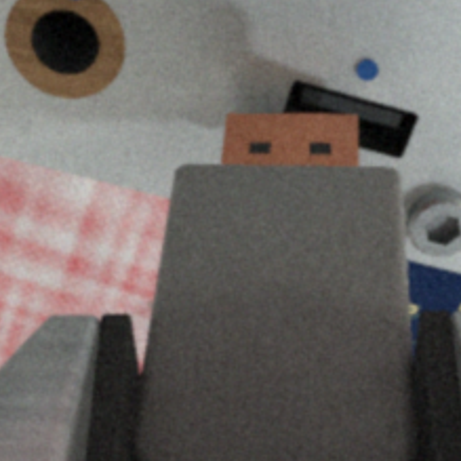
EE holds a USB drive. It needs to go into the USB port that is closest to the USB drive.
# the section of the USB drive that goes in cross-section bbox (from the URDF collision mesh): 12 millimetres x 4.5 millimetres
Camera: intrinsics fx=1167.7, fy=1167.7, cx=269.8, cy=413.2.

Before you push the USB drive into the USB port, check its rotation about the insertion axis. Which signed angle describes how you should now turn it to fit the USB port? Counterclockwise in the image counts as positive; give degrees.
-17°
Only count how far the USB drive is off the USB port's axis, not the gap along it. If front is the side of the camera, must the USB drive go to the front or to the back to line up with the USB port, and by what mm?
To the back, 1 mm.
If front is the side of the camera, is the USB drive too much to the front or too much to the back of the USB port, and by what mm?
Too much to the front, 1 mm.
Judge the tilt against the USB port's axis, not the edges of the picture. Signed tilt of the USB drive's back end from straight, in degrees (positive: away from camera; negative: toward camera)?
+6°
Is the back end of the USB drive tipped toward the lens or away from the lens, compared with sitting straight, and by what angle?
Away from the lens, 6°
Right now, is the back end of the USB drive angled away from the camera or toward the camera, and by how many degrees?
Away from the camera, 6 degrees
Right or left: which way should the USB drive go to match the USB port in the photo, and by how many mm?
Right, 5 mm
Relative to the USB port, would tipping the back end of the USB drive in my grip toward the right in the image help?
Yes
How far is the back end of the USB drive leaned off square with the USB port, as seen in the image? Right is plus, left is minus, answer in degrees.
-2°
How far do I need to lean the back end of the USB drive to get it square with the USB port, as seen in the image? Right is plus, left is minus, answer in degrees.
2°
